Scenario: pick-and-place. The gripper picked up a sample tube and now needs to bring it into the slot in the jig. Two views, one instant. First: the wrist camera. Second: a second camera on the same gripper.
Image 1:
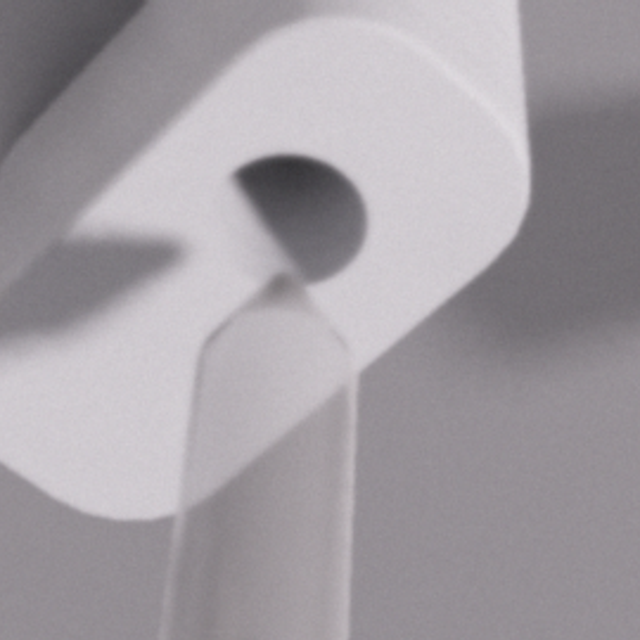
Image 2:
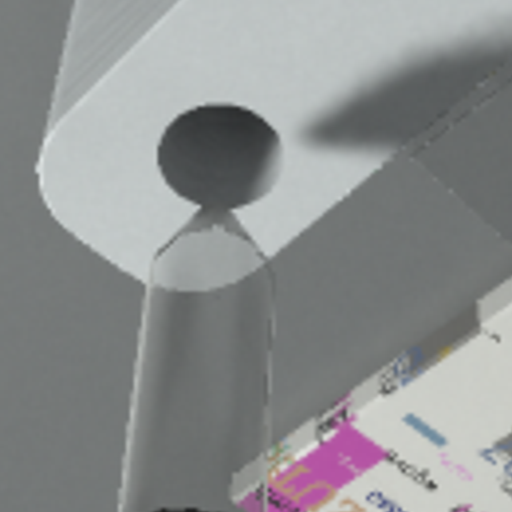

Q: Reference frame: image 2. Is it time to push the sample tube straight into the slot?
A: Yes. It's lined up and straight, so push it straight in.
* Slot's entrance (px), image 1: (288, 222)
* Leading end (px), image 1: (283, 288)
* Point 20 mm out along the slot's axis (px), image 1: (275, 389)
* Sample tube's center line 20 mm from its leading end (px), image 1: (267, 471)
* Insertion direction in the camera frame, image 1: [0.07, -0.69, 0.72]
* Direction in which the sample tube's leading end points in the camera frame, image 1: [0.07, -0.69, 0.72]
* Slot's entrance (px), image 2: (220, 157)
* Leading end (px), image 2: (216, 213)
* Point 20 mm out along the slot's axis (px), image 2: (209, 293)
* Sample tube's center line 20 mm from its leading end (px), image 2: (204, 360)
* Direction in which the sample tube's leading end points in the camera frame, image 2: [0.07, -0.68, 0.73]
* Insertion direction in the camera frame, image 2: [0.07, -0.68, 0.73]
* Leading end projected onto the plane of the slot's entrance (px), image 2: (220, 158)
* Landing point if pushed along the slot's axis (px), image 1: (288, 221)
